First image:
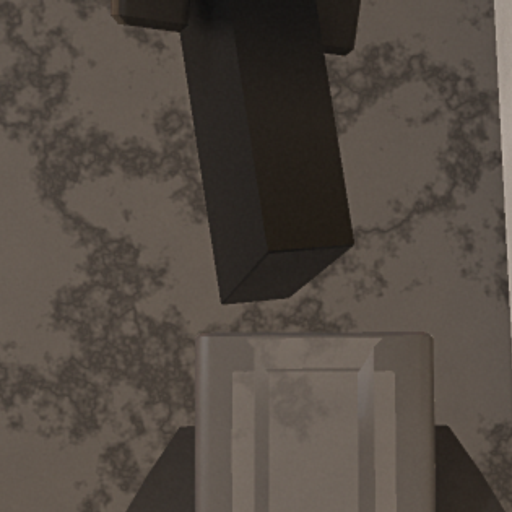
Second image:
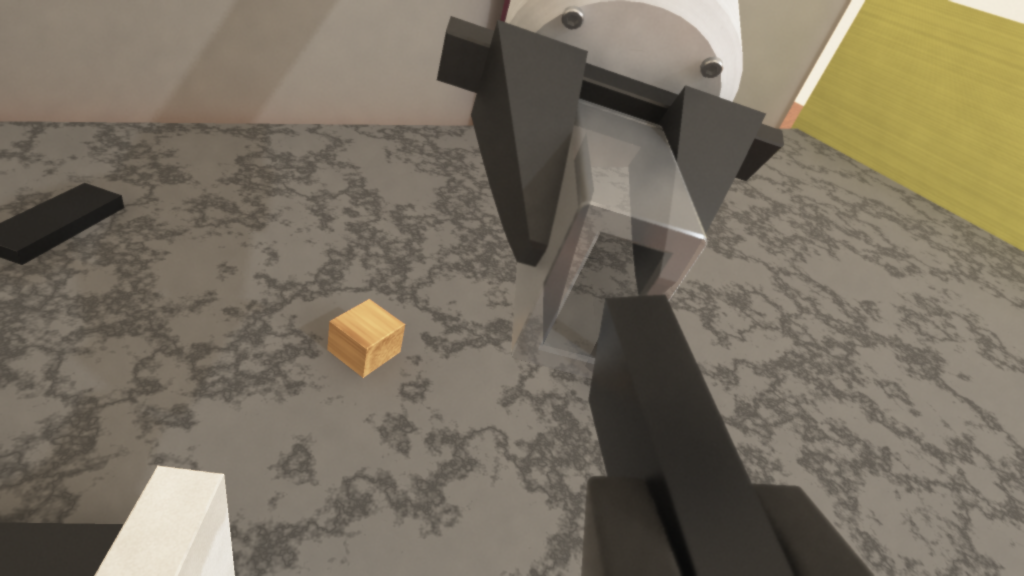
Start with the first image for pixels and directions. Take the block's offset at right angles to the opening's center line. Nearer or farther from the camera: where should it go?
nearer
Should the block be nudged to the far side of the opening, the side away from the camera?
No
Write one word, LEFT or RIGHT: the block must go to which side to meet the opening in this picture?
RIGHT
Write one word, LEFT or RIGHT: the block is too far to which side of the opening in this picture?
LEFT
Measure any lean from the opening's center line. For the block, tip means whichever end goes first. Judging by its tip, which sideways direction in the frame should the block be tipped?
Left
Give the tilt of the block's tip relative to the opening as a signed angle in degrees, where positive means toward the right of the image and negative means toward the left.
+8.6°
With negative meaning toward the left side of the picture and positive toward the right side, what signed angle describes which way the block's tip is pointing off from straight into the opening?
+8.6°
